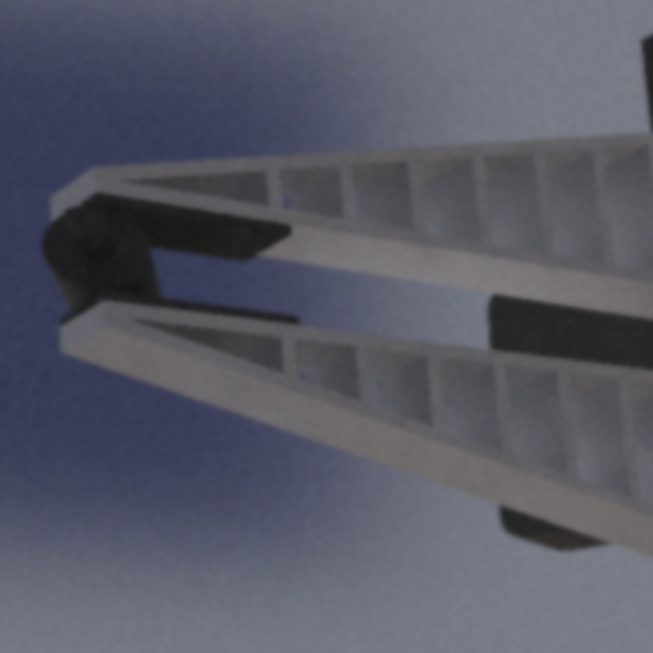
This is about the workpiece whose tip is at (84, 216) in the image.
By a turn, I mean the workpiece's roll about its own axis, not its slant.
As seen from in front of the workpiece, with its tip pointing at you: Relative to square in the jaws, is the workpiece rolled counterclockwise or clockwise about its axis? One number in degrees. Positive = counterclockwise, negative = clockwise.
-16.4
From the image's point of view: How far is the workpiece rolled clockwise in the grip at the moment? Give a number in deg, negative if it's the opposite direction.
16.4
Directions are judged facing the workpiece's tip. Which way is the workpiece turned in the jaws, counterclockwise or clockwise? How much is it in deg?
Clockwise, 16.4°
